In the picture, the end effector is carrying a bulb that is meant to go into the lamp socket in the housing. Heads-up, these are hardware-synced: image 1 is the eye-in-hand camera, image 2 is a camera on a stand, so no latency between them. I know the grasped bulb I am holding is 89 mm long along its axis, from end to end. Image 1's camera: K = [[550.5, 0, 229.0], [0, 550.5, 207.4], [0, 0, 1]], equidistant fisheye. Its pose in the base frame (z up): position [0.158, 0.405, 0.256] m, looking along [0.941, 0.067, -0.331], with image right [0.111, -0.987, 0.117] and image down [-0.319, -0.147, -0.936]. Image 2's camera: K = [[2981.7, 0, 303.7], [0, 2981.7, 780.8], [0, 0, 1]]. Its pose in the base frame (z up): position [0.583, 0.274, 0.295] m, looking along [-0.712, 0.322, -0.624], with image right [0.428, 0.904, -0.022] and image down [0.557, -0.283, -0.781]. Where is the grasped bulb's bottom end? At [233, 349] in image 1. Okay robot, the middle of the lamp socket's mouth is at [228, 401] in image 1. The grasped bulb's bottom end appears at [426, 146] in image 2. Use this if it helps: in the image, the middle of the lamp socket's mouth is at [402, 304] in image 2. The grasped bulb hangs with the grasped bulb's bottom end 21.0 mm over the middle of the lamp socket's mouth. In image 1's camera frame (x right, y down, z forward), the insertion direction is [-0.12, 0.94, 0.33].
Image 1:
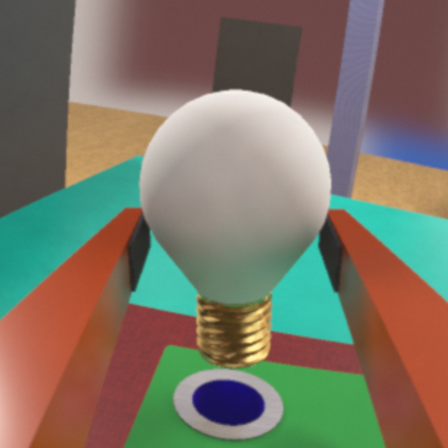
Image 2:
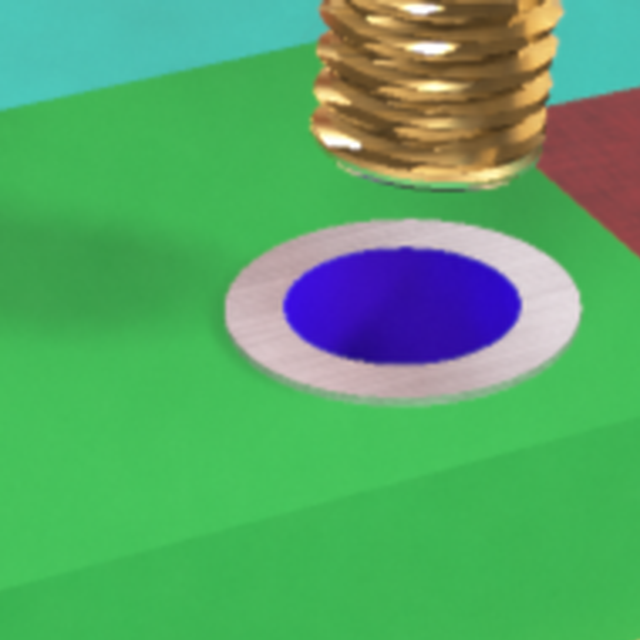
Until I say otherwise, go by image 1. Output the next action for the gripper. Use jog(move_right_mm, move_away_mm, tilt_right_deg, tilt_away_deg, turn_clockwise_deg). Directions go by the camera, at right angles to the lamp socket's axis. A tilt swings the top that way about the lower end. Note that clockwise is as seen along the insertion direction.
jog(1.0, -3.6, 6, 1, 0)
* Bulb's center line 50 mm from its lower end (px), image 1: [235, 216]
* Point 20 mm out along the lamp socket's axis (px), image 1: [235, 357]
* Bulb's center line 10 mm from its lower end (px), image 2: [435, 58]
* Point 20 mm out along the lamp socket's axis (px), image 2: [402, 143]
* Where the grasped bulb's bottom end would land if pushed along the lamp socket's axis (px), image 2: [425, 316]
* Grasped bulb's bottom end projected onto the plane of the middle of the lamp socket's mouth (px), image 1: [226, 395]
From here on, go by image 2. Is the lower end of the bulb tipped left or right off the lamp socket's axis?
Left
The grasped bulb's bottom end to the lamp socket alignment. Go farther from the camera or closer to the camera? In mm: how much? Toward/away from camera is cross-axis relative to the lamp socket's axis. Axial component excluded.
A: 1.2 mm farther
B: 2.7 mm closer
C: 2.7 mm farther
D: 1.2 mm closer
C
